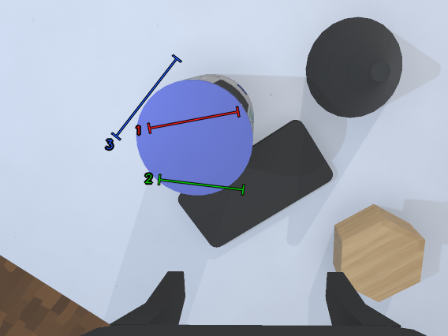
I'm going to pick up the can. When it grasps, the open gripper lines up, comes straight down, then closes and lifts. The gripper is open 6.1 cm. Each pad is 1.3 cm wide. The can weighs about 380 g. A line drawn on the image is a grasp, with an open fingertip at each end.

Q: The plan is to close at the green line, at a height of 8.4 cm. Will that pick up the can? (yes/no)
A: no
